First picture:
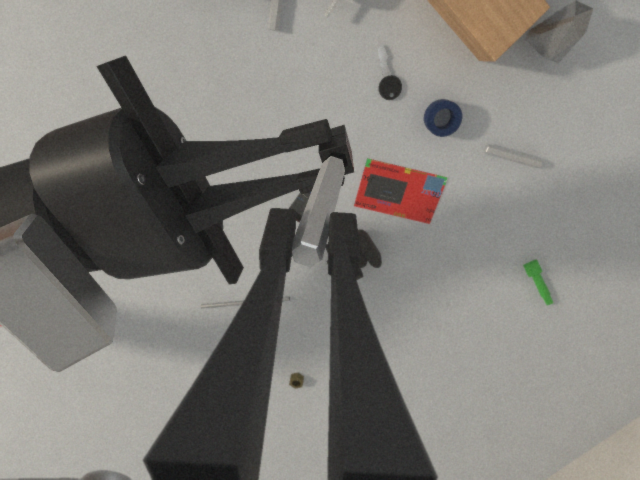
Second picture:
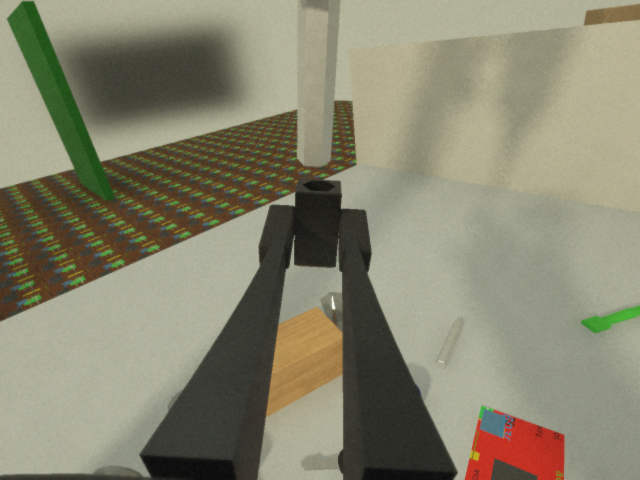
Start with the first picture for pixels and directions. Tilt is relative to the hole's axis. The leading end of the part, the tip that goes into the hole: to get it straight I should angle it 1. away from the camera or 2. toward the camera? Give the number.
1

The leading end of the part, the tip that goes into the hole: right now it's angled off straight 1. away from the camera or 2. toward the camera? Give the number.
2

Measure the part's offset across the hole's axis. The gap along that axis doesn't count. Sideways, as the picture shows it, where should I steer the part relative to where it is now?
Further right

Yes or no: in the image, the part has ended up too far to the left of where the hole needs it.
Yes

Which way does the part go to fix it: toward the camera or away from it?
Away from the camera, 1.7 mm.

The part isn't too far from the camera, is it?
No, it isn't.

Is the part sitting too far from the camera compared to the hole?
No

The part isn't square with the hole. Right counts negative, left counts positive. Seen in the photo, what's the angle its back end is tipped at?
8°

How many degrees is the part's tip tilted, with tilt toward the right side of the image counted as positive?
8°

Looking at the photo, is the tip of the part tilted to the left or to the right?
To the right.
